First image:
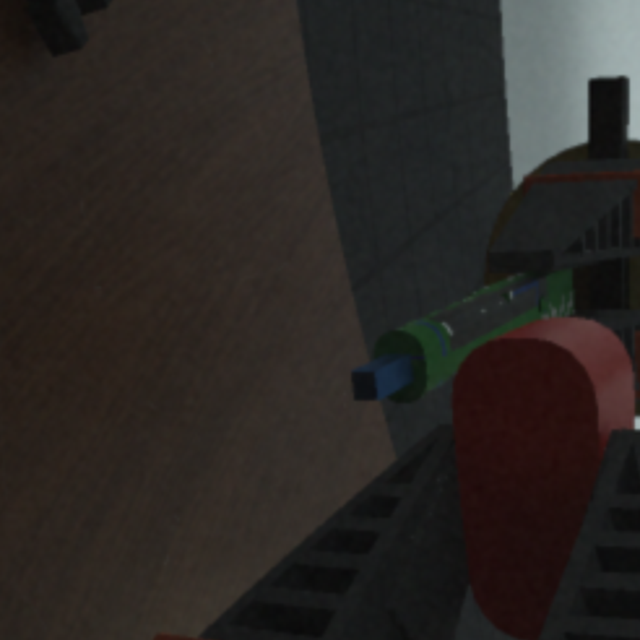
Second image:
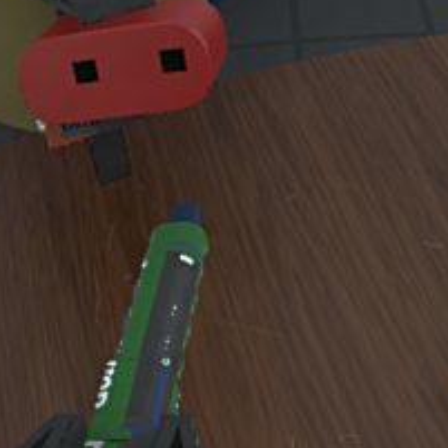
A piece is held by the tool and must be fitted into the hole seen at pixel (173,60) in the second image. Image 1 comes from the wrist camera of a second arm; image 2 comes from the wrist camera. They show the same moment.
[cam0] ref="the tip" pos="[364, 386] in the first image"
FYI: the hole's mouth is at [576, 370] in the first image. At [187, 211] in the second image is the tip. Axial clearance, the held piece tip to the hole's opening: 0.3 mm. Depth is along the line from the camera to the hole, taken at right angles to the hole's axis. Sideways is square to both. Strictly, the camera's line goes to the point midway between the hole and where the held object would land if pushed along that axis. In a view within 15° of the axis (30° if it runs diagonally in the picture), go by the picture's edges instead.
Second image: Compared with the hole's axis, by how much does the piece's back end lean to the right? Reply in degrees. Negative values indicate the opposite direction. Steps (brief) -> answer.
Tip at [187, 211]
50 mm back along its center line: [146, 371]
If it were straight, that would be at [134, 368]
The difference has a component of 12.0 px to the right
At about 5.79 px/mm, that's 12.0 / 5.79 = 2.1 mm
Its back end leans asin(2.1 / 50) = 2° that way, so its tip points to the left
Answer: 2

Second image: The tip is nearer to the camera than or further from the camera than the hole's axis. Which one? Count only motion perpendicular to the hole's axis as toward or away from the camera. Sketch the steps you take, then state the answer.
The second image: tip at [187, 211], hole at [173, 60]
The first image: tip at [364, 386], hole at [576, 370]
Let g be the gap along the axis, d the offset away from the second image's camera, and s the offset to the right in the second image
s ≈ 15.8 mm
In the second image it looks 26.4 mm out along the axis: 0.42 g + 0.9 d - 0.1 s = 26.4
In the first image it looks -28.8 mm out along the axis: 0.37 g - 0.93 d - 0.01 s = -28.8
Solving: g = 0.3 mm, d = 30.9 mm
Answer: further

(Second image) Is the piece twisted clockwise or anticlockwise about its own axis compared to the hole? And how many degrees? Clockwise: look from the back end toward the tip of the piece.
1° clockwise
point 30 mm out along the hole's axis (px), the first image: [633, 334]
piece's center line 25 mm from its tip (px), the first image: [433, 349]
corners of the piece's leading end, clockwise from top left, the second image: [175, 203], [196, 201], [199, 219], [179, 220]
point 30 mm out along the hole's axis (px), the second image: [133, 127]
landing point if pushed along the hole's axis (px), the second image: [188, 210]
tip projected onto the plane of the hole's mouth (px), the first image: [363, 386]

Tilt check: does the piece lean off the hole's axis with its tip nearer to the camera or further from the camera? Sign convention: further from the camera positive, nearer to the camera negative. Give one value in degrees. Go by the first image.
0

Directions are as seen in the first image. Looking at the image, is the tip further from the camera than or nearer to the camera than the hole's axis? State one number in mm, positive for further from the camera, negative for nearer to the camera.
32.7

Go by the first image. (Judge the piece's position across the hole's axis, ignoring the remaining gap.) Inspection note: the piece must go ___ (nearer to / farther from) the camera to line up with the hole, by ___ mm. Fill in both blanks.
Nearer to, 32.7 mm
